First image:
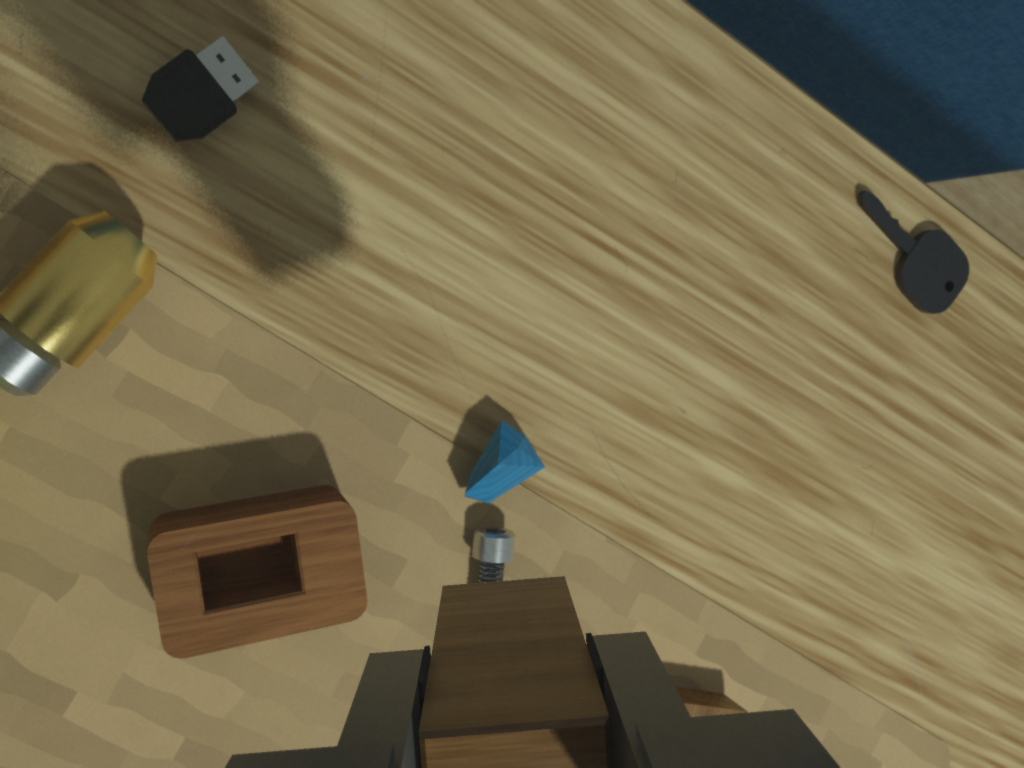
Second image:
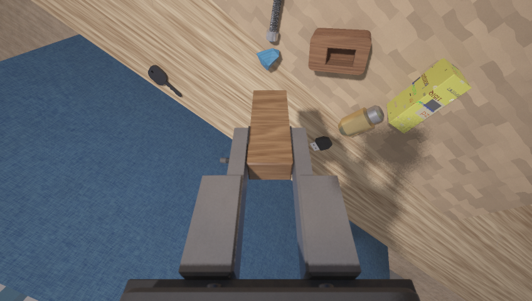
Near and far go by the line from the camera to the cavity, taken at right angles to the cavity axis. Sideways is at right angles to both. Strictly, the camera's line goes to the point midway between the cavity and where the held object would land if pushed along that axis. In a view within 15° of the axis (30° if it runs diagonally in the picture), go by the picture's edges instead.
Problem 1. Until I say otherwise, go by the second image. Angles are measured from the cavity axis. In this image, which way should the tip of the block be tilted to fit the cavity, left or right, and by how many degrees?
Right, 18 degrees

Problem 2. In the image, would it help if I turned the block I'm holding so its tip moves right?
Yes

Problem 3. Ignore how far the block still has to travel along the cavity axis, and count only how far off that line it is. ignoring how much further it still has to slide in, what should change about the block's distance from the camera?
make it closer

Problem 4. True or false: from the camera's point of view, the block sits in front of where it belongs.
False

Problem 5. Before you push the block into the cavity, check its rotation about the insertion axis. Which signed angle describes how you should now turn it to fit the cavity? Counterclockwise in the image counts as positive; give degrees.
+3°

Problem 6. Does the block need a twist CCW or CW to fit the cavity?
It needs a 3° twist CCW.

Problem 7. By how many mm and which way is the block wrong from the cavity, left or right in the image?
40.7 mm left

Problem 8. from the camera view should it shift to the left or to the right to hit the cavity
to the right
